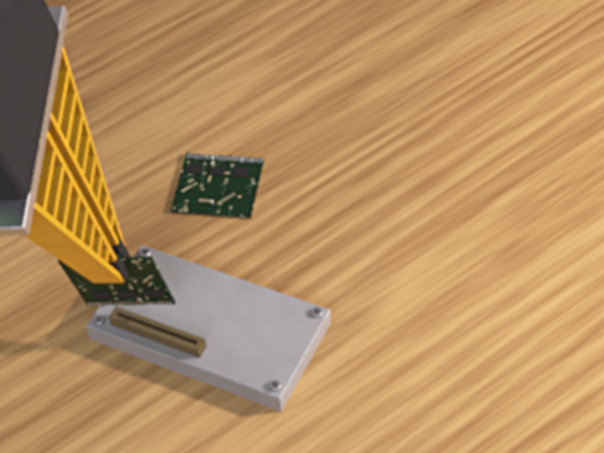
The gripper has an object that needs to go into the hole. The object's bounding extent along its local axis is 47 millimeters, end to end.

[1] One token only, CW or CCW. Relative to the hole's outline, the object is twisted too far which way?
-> CCW
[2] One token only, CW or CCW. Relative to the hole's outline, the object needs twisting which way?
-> CW
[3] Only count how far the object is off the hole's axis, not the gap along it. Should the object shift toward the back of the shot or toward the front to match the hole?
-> Toward the front
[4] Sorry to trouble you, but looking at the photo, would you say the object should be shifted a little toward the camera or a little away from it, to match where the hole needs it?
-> toward
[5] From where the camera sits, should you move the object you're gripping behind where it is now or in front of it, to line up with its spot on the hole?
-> In front
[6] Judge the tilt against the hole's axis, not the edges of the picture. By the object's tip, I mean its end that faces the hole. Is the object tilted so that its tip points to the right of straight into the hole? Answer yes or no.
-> yes
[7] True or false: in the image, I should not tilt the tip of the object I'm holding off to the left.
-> False
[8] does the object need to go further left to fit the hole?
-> no
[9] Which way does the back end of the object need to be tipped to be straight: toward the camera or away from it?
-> The back end needs to be tipped away from the camera.
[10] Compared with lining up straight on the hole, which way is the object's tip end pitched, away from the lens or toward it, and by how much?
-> Away from the lens, 7°
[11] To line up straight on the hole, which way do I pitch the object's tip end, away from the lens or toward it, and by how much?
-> Toward the lens, 7°
